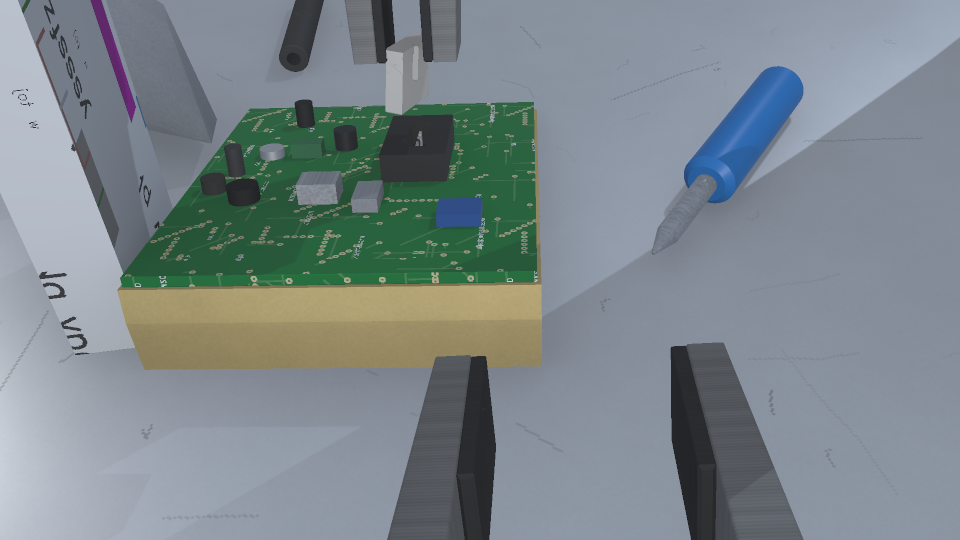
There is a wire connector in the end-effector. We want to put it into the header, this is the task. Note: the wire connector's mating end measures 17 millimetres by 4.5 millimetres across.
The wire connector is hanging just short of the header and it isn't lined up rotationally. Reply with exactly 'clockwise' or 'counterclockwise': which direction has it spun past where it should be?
clockwise
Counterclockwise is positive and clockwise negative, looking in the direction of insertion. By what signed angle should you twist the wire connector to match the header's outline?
+18°
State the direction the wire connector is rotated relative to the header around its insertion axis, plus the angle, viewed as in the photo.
clockwise, 18°
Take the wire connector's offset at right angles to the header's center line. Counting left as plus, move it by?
-2.0 mm
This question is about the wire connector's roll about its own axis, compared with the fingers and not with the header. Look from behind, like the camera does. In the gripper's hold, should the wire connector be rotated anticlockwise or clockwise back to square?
It should be rotated anticlockwise by 18 degrees.
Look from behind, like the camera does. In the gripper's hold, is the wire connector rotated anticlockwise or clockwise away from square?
It's rotated clockwise by 18 degrees.
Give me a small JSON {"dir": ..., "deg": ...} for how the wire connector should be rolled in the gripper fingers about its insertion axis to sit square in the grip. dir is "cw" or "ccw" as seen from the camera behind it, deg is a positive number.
{"dir": "ccw", "deg": 18}
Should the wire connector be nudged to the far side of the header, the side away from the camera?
Yes
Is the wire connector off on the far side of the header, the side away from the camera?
No
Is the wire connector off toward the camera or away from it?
toward
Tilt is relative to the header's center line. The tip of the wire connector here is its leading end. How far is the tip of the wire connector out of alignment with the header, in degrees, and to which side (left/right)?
5 degrees, left
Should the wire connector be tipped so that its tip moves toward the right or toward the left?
Its tip should move toward the right.
